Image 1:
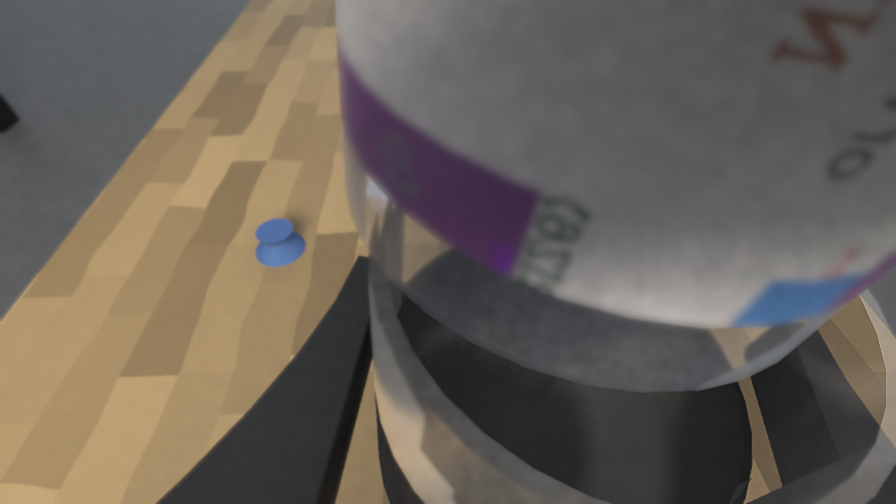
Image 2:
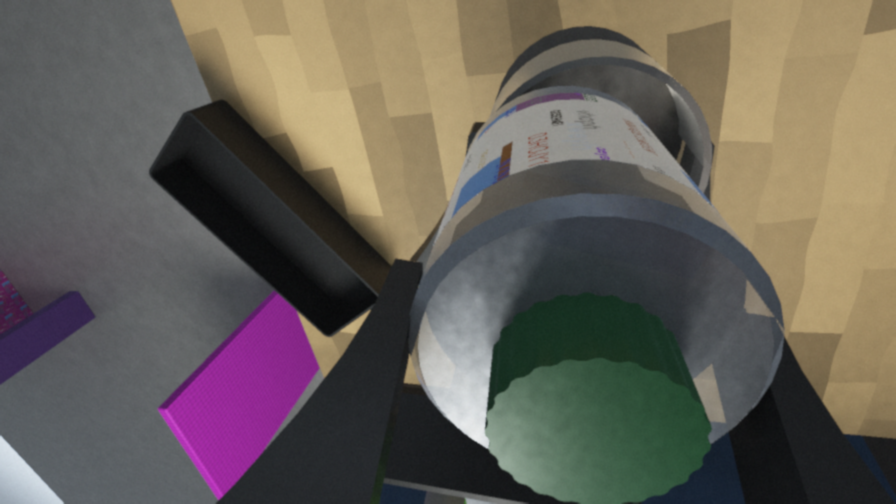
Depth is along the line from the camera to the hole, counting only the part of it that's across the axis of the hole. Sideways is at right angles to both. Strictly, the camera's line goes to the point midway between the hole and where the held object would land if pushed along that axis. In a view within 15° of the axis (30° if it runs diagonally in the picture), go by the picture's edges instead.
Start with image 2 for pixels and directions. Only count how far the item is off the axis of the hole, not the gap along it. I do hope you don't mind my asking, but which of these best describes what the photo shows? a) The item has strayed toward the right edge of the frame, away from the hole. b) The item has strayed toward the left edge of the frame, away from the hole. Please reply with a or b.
b
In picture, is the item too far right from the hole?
No
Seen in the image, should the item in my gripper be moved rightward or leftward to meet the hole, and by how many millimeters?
Rightward, 8.4 mm
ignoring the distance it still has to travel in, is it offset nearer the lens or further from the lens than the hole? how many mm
nearer the lens, 2.8 mm
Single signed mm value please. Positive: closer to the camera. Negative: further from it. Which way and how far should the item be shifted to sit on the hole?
-2.8
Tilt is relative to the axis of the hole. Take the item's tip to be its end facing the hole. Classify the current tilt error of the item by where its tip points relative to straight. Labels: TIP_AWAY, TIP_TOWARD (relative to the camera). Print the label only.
TIP_AWAY
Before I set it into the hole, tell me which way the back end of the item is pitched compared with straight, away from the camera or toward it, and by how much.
Toward the camera by 1.9°
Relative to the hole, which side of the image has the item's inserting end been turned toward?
Left
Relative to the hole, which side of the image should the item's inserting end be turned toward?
Right
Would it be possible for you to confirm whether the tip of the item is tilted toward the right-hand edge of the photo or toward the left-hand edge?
It is tilted toward the left-hand edge.
